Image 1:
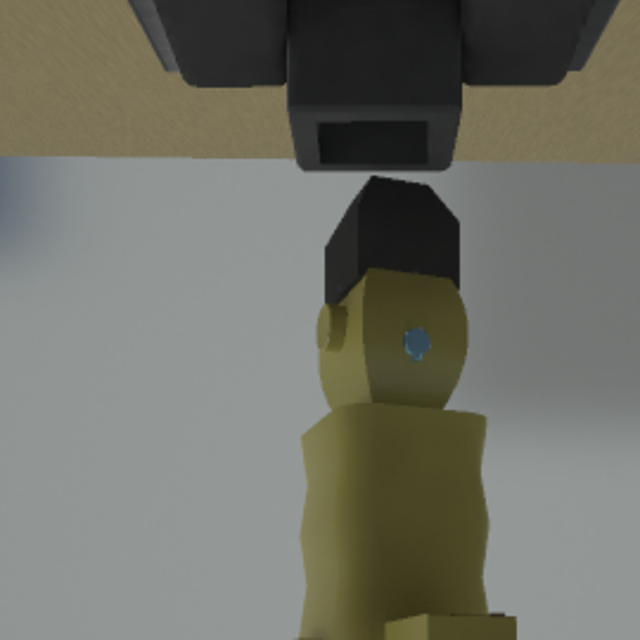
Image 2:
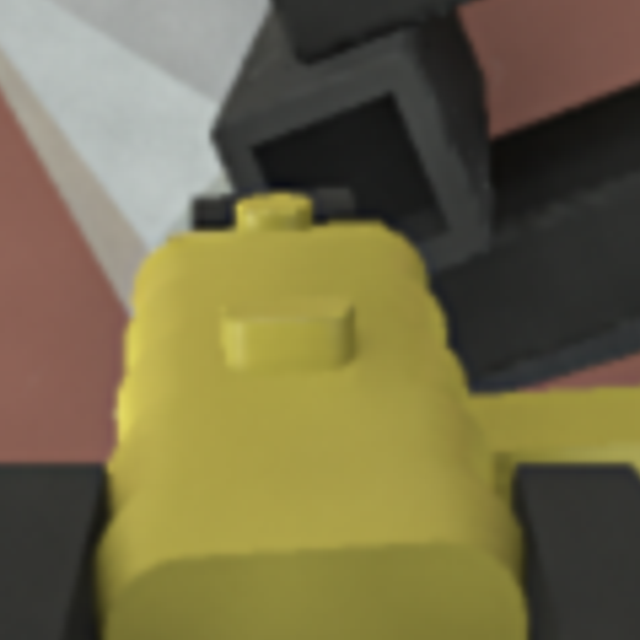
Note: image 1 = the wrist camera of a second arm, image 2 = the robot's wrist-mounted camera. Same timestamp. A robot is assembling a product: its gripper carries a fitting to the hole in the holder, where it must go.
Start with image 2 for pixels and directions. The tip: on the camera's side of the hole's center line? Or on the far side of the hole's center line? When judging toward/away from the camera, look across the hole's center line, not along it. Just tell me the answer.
far side

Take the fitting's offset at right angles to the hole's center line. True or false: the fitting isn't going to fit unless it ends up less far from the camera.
True

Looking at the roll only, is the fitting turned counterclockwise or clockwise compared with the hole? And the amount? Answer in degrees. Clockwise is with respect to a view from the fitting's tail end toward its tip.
clockwise, 20°

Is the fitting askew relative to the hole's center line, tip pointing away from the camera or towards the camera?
away

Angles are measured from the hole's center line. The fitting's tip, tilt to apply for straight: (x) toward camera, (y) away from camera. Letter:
x

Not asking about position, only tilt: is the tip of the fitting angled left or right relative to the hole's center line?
left

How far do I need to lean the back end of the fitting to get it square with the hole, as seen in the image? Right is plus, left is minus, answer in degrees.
-6°

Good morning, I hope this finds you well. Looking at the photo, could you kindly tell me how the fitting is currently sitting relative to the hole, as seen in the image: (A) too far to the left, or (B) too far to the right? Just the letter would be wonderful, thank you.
A

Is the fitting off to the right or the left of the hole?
It's off to the left.

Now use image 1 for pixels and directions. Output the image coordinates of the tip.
(389, 193)

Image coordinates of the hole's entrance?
(374, 144)

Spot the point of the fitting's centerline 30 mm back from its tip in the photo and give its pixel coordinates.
(391, 526)

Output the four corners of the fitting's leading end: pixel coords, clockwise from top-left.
(372, 174), (428, 184), (406, 209), (352, 201)

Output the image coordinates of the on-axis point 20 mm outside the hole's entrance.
(375, 381)

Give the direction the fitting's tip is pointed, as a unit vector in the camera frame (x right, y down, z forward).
[0.00, -0.99, 0.17]

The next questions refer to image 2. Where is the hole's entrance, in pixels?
(350, 189)

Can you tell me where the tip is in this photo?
(272, 251)

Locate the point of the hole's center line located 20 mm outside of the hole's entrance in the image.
(329, 295)

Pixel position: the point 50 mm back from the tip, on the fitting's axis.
(307, 592)

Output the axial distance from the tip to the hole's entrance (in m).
0.002 m

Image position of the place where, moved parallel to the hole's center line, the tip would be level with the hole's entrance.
(276, 240)

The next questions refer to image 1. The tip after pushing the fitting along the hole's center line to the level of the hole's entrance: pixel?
(389, 167)

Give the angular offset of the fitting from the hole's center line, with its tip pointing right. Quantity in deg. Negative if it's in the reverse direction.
0
